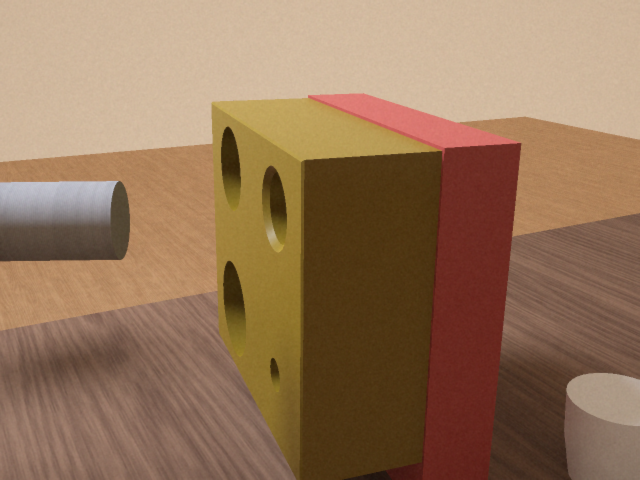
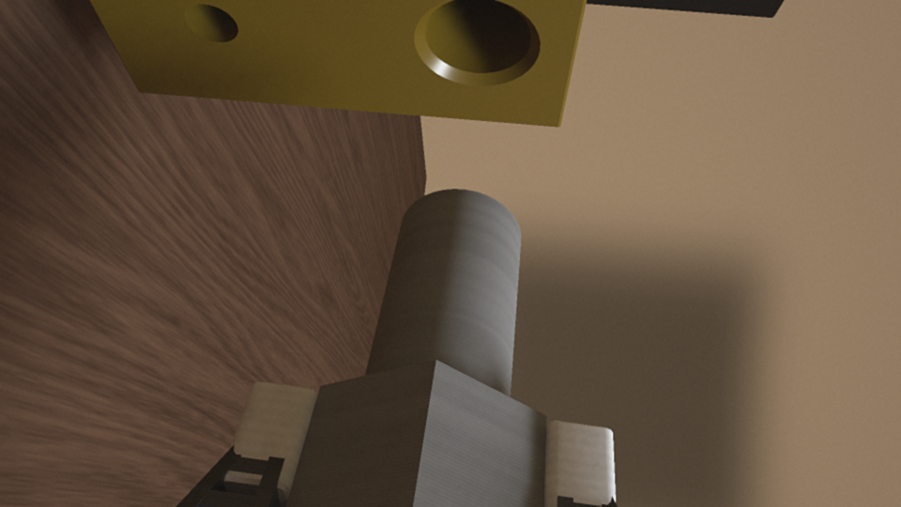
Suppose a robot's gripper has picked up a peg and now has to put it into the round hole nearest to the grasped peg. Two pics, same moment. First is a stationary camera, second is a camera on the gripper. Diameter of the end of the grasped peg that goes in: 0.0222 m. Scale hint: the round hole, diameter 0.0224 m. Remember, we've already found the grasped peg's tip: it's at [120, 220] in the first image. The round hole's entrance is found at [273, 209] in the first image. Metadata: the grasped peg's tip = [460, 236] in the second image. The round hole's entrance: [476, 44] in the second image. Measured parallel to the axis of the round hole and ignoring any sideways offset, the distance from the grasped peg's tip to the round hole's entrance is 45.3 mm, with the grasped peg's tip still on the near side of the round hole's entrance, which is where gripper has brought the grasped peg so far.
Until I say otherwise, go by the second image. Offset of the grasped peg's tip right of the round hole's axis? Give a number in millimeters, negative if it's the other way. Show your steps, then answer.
Tip at [460, 236], round hole at [476, 44]
Gap along the axis ≈ 45.3 mm
Pushed straight in, it lands at [480, 48]
Its miss has a component of 4.3 px right
Scale that way ≈ 4.77 px/mm
Offset = 4.3 / 4.77 = 0.9 mm
=> 0.9

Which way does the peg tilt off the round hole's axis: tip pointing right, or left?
right

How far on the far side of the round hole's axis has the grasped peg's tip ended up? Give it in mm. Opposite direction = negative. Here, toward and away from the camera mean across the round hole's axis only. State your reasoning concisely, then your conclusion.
The second image: tip at [460, 236], round hole at [476, 44]
The first image: tip at [120, 220], round hole at [273, 209]
Let g be the gap along the axis, d the offset away from the second image's camera, and s the offset to the right in the second image
s ≈ 0.9 mm
In the second image it looks 34.0 mm out along the axis: 0.74 g + 0.67 d = 34.0
In the first image it looks 43.3 mm out along the axis: 0.96 g - 0.26 d - 0.09 s = 43.3
Solving: g = 45.4 mm, d = 0.6 mm
=> 0.6

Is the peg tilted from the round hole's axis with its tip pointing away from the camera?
yes
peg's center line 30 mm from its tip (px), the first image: [13, 221]
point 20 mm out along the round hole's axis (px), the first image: [208, 214]
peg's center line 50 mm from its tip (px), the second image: [423, 480]
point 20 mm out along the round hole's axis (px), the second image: [468, 121]
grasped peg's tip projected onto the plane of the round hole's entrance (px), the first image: [274, 207]

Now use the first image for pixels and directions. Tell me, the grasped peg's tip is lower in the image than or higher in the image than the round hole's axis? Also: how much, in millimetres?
higher, 0.6 mm
